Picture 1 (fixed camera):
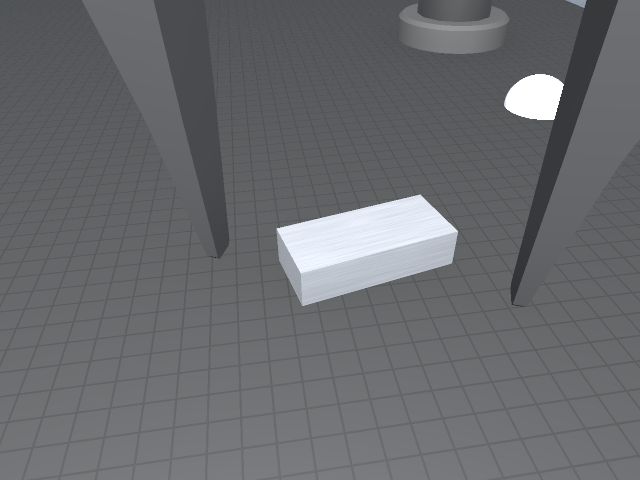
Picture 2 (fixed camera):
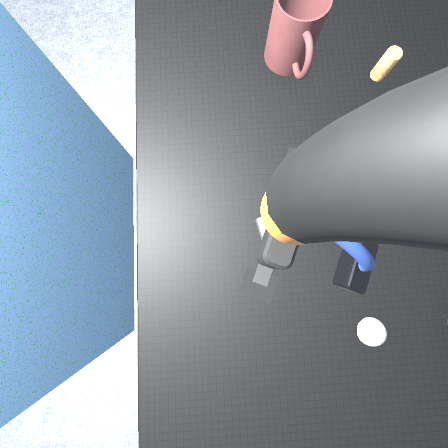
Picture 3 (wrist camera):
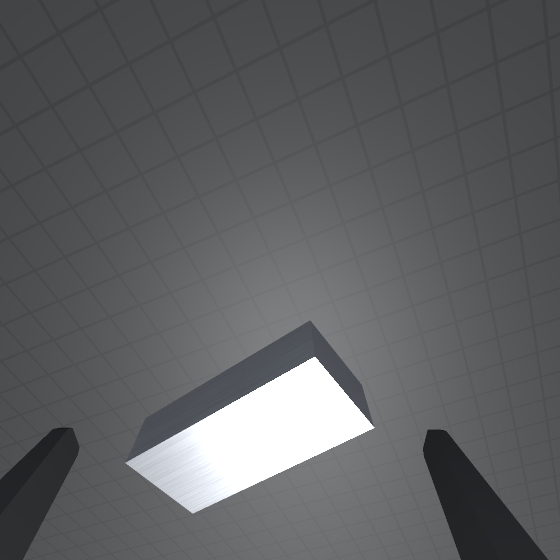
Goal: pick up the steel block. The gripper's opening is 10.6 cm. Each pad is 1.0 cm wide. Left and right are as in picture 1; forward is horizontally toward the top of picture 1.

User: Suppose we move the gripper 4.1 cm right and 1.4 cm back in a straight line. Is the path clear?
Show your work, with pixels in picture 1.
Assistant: Path of the gripper's tip: [359, 272] to [482, 299]
Height above the table: 0.4 cm to 0.4 cm
After 2.2 cm, a finger hits the steel block at [277, 228].
Answer: No
